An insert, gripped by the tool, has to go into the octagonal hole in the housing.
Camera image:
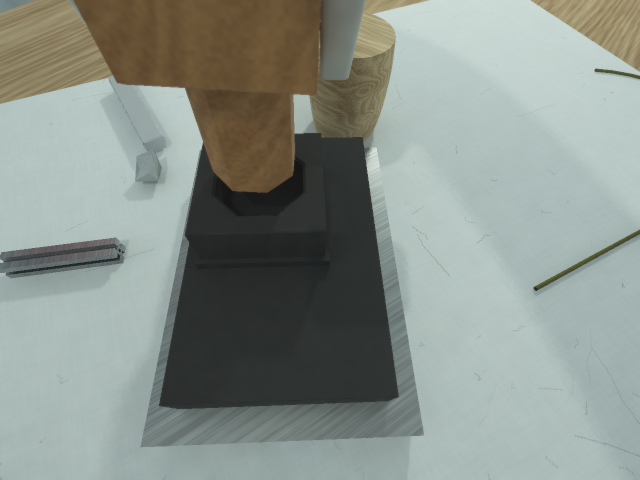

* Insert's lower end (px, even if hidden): (255, 162)
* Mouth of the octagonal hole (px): (259, 178)
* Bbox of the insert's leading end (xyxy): [216, 136, 292, 192]
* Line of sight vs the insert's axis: 44 degrees
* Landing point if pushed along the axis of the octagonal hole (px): (257, 171)
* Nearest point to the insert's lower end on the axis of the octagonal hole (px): (257, 169)
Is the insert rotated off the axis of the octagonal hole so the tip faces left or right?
Left
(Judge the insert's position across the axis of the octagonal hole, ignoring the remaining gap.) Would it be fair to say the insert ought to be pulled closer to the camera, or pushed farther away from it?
pulled
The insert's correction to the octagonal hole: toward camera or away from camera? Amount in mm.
Toward camera, 3.4 mm.
